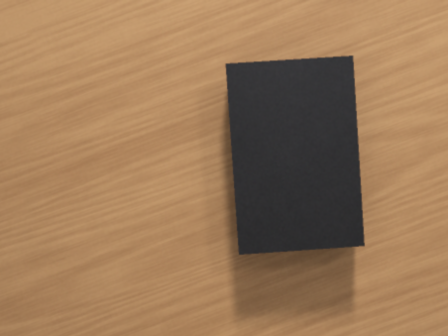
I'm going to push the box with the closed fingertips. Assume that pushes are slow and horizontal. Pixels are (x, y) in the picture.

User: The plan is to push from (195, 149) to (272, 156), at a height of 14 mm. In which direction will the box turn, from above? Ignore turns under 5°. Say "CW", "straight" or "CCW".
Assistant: straight
